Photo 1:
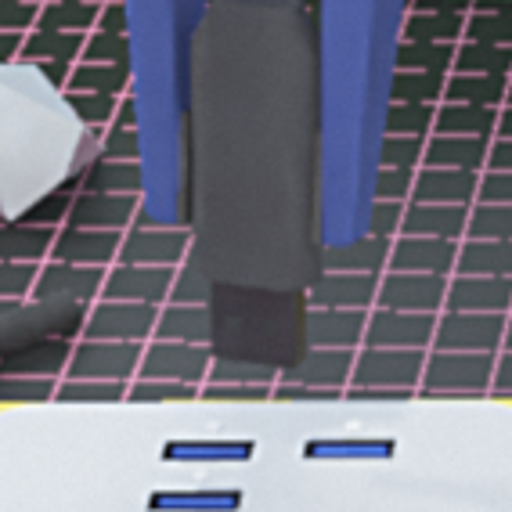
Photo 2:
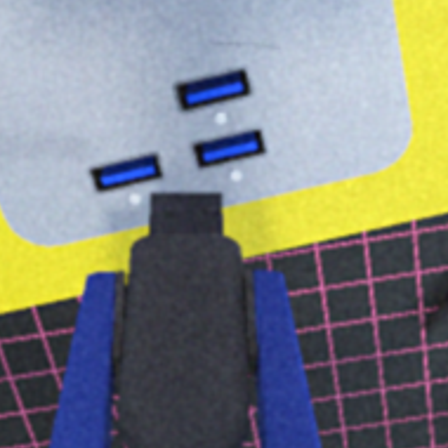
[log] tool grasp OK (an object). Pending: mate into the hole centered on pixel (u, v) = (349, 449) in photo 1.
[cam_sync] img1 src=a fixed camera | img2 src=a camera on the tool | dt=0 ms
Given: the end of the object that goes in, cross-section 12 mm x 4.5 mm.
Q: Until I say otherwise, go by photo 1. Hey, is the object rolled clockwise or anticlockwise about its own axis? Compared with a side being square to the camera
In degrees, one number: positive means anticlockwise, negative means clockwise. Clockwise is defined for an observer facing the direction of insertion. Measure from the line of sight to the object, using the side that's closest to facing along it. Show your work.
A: Across its leading end, its midline runs from (216, 352) to (300, 365)
Square to the camera, that would run from (212, 359) to (303, 359)
So it's rolled about 23° clockwise
Final answer: -23
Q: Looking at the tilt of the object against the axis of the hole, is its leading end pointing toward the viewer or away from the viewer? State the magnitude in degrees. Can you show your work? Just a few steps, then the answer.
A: Leading end at (258, 359)
30 mm back along its center line: (258, 149)
If it were straight, that would be at (236, 168)
The difference has a component of 21.6 px away from the viewer
At about 3.82 px/mm, that's 21.6 / 3.82 = 5.7 mm
Its tail end leans asin(5.7 / 30) = 11° that way, so its leading end points toward the viewer
Final answer: Toward, 11°
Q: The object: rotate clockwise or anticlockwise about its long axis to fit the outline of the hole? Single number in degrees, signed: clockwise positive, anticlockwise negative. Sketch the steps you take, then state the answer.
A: Across its leading end, its midline runs from (216, 352) to (300, 365)
Matched to the hole, that would run from (213, 356) to (303, 361)
So it's rolled about 15° clockwise
Final answer: -15
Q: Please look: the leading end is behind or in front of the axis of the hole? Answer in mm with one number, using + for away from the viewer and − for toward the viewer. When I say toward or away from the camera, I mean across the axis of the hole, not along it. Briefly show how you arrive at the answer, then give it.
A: Photo 1: leading end at (258, 359), hole at (349, 449)
Photo 2: leading end at (186, 201), hole at (126, 173)
Let g be the gap along the axis, d the offset away from photo 1's camera, and s the offset to the right in photo 1
s ≈ -10.8 mm
In photo 1 it looks 13.4 mm out along the axis: 0.82 g + 0.57 d + 0.01 s = 13.4
In photo 2 it looks 10.5 mm across the axis (right is positive): 0.54 d - 0.84 s = 10.5
Solving: g = 14.6 mm, d = 2.6 mm
Final answer: 2.6
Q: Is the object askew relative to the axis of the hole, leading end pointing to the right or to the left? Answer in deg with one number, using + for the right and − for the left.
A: -6
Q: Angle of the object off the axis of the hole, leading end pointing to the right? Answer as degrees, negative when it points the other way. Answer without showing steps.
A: -6
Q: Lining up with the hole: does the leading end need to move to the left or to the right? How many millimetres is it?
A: Right, 10.8 mm
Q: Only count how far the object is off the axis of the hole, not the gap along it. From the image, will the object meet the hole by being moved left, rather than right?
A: No
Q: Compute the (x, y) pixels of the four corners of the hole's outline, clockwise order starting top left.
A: (305, 439), (397, 438), (393, 459), (300, 460)
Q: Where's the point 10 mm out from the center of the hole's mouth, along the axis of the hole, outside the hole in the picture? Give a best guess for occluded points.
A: (343, 389)
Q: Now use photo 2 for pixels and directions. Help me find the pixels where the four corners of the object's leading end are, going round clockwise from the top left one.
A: (150, 191), (222, 191), (222, 211), (151, 211)
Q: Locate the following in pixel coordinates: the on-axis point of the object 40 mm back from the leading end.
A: (184, 398)
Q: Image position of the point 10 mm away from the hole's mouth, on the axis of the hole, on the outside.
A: (123, 200)
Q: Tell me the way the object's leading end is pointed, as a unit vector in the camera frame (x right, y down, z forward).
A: [-0.01, -0.67, 0.74]
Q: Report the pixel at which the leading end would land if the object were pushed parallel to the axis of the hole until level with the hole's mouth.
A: (186, 162)
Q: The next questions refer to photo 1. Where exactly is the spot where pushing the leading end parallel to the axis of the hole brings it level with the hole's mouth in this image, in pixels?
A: (268, 447)
